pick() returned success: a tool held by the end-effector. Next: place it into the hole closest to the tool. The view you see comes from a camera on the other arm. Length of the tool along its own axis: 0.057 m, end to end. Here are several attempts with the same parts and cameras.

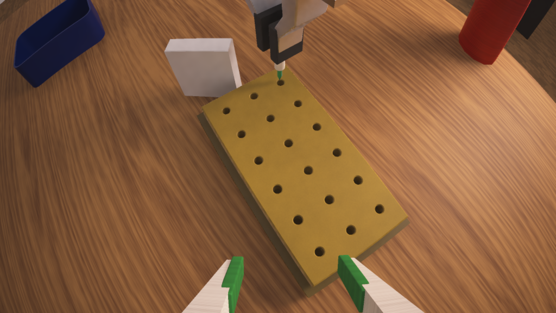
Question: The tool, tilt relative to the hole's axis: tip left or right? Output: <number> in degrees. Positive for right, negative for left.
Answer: -2
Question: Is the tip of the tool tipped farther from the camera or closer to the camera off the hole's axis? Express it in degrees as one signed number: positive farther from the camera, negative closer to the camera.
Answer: 2
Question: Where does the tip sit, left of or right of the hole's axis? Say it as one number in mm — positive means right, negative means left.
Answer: -0.8
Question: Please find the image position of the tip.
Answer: (279, 79)
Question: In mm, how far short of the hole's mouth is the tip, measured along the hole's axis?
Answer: 2.6 mm

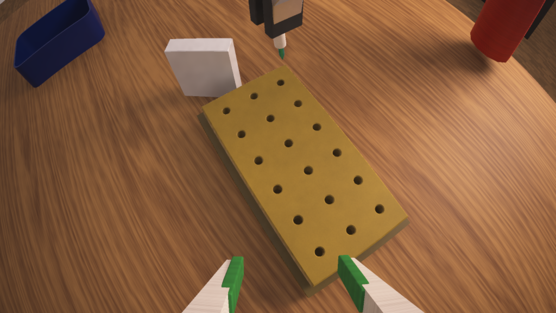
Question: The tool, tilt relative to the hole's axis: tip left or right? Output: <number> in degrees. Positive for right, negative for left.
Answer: 5
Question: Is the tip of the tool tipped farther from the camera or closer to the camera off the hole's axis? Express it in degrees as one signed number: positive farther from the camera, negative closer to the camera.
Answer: 4
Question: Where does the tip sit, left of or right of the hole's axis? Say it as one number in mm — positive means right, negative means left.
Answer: 2.3
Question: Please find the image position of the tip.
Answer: (282, 59)
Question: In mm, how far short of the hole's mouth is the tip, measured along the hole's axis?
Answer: 35.7 mm

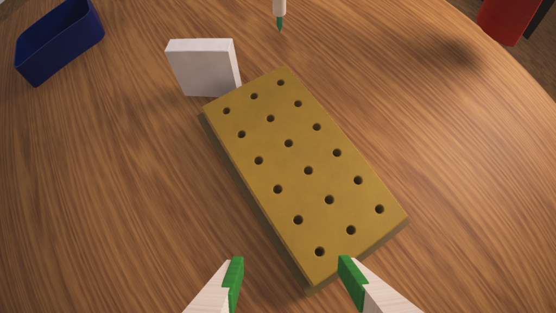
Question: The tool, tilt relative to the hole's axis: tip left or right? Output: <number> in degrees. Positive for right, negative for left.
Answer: 0
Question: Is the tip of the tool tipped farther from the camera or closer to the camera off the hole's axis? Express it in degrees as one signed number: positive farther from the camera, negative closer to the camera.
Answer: 0
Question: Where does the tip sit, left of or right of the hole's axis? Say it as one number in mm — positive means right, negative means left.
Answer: 0.5
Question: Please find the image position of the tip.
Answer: (279, 31)
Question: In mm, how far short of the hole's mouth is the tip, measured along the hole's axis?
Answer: 60.8 mm

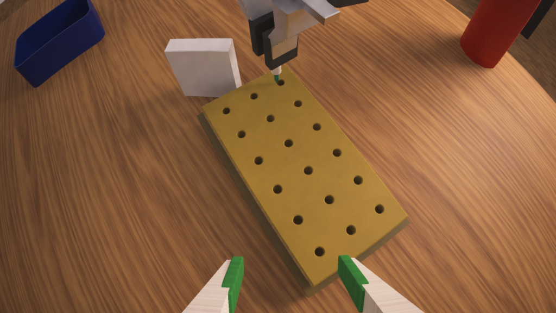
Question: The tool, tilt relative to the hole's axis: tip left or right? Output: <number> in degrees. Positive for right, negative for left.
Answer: 0
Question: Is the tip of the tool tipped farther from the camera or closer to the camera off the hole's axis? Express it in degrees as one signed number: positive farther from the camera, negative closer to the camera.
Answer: 4
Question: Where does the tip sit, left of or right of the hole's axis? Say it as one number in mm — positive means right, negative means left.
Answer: -3.3
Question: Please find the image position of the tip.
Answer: (276, 82)
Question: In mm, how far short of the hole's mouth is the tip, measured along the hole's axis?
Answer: 0.2 mm

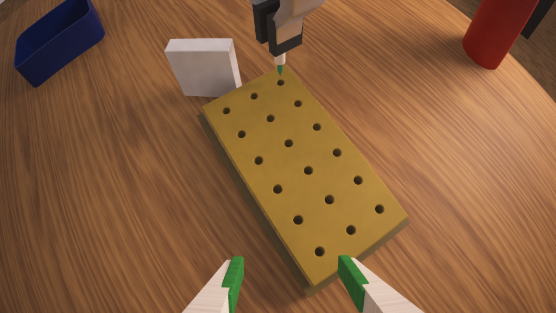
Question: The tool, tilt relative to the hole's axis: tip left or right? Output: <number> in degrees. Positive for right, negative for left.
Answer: 0
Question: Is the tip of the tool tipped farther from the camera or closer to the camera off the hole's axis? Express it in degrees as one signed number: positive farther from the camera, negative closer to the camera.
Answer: 0
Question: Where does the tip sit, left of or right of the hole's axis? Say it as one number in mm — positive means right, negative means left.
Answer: 0.0
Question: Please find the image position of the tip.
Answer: (280, 75)
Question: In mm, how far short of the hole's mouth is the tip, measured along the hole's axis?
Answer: 10.0 mm

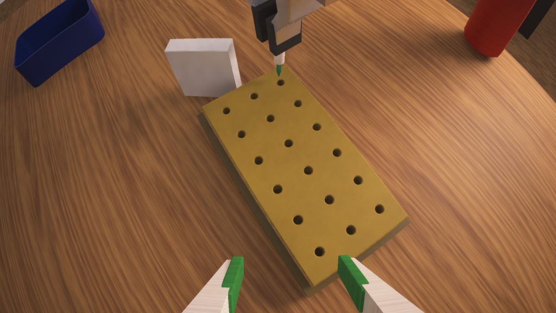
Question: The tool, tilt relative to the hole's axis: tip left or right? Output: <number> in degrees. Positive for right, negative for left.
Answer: -2
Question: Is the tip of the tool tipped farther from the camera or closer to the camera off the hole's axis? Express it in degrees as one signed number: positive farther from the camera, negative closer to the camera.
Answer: -5
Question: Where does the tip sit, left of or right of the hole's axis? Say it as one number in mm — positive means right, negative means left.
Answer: -1.4
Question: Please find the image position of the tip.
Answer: (278, 76)
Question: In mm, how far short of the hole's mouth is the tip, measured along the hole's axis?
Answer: 6.2 mm

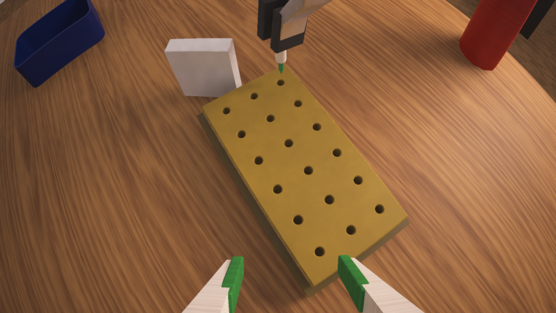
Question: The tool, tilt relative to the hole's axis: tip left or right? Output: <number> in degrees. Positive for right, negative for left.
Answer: 0
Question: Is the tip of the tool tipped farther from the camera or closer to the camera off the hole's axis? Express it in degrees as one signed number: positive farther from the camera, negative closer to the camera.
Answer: 0
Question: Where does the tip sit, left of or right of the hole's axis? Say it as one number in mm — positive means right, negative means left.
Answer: 0.9
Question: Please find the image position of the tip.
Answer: (281, 73)
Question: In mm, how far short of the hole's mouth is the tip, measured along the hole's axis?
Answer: 11.4 mm
